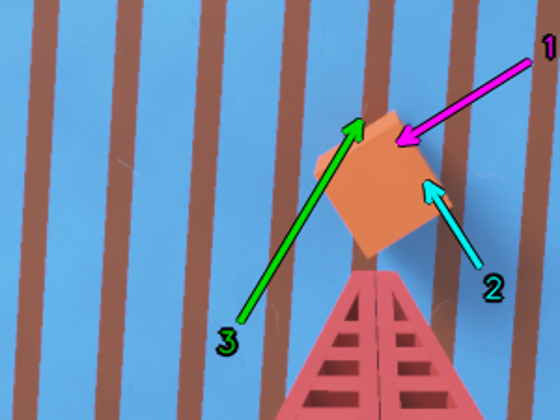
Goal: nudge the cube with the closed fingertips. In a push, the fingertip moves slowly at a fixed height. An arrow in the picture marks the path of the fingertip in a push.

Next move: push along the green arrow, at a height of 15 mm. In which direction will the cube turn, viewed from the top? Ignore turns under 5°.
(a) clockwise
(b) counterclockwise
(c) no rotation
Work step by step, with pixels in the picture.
The push goes from (240, 320) to (359, 122).
In the picture, it goes mostly up.
The center of mass is at (381, 180).
The push's line passes left of the center of mass.
Pushing up, left of the center of mass, turns it clockwise.
Answer: a
